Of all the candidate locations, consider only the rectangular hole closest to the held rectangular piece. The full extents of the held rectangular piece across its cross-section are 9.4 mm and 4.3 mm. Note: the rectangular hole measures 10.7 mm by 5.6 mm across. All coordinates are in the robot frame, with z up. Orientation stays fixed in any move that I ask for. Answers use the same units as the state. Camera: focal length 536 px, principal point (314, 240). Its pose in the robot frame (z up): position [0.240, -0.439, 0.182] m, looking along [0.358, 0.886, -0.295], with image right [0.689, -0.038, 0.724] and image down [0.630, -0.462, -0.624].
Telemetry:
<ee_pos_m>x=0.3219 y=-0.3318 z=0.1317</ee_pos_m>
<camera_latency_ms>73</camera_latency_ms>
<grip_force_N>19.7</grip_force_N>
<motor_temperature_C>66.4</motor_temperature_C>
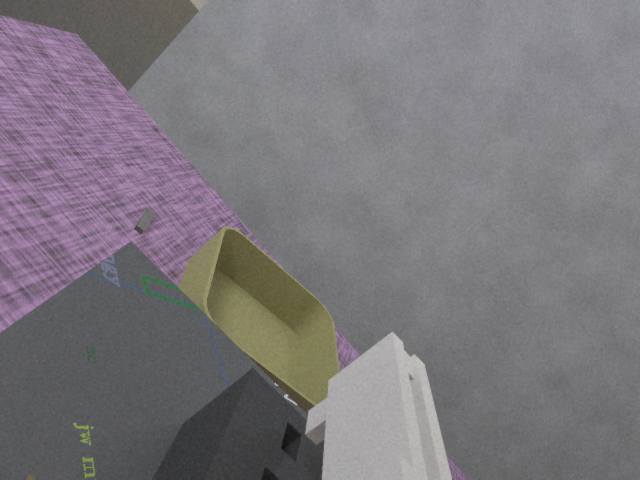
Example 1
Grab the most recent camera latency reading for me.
73 ms
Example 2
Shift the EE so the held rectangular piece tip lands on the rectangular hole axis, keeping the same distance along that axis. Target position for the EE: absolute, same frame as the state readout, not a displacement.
x=0.3219 y=-0.3316 z=0.1317
